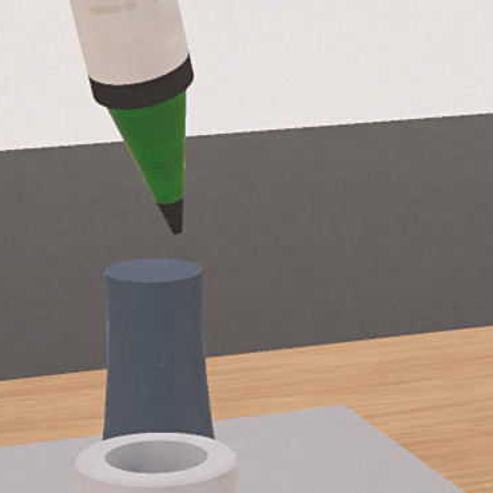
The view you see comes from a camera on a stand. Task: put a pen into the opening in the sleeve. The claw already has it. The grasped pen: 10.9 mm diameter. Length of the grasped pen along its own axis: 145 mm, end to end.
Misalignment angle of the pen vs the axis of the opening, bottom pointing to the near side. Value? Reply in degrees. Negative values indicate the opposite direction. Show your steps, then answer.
If it were straight, the pen would be seen about 77° from end-on
It's seen about 62° from end-on
Its top leans 77 - 62 = 15° to the near side, so its bottom points to the far side
Answer: -15
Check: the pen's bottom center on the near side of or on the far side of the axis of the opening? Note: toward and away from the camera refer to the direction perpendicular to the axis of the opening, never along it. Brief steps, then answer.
Bottom at (177, 231), opening at (156, 456)
Gap along the axis ≈ 25.3 mm
Pushed straight in, it lands at (182, 450)
Its miss has a component of 5.0 px to the far side
Scale that way ≈ 2.82 px/mm
Offset = 5.0 / 2.82 = 1.8 mm
Answer: Far side
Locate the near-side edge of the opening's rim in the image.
(156, 473)
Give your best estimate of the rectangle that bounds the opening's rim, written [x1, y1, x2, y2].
[104, 440, 207, 473]
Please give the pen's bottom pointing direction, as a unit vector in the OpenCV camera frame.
[0.17, 0.80, 0.58]
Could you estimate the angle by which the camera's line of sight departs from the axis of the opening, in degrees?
71 degrees
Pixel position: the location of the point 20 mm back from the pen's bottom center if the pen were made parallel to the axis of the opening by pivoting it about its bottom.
(172, 47)
